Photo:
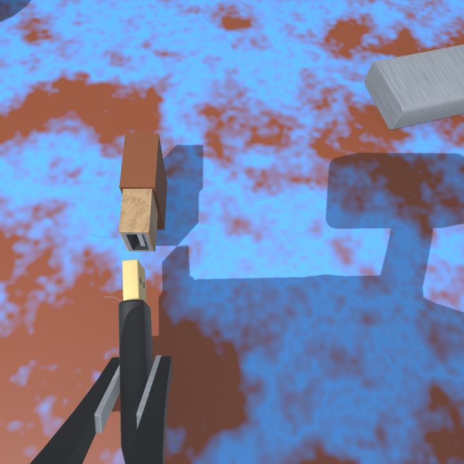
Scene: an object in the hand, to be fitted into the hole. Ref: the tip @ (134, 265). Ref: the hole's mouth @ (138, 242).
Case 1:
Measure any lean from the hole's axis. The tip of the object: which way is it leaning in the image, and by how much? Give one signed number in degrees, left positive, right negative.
6°
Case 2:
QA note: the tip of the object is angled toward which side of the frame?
Left
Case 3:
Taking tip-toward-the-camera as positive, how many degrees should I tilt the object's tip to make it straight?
-3 degrees
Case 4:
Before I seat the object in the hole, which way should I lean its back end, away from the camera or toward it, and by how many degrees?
Toward the camera, by 3 degrees.
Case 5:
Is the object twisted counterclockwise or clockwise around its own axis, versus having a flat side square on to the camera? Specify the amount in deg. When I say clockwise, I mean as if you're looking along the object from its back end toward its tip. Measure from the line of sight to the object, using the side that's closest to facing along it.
Counterclockwise, 11 deg
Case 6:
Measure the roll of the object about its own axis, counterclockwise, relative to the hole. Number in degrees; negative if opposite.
2
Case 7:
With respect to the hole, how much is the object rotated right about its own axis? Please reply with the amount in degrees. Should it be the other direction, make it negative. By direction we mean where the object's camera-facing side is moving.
-2
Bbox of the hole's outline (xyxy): [125, 234, 149, 250]
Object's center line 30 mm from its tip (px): (137, 370)
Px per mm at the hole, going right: 3.3
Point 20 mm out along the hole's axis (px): (132, 306)
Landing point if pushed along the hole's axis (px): (136, 241)
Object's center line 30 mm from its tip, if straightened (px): (125, 370)
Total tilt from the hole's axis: 7 deg
